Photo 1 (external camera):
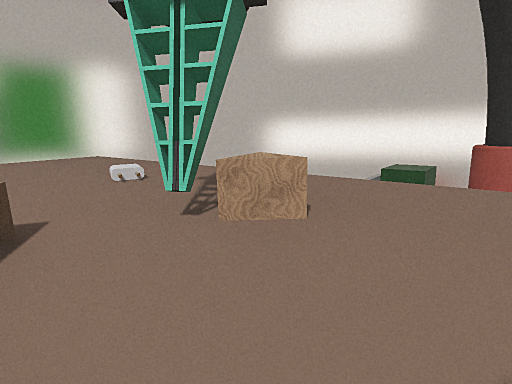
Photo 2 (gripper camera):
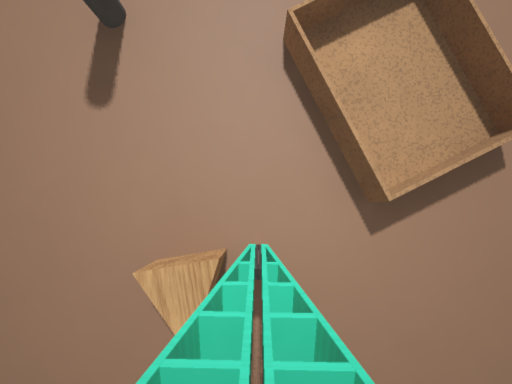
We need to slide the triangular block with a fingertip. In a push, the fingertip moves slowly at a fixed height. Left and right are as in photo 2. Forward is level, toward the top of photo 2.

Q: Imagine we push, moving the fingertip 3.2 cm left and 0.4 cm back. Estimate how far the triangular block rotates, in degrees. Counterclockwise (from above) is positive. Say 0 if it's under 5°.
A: 24
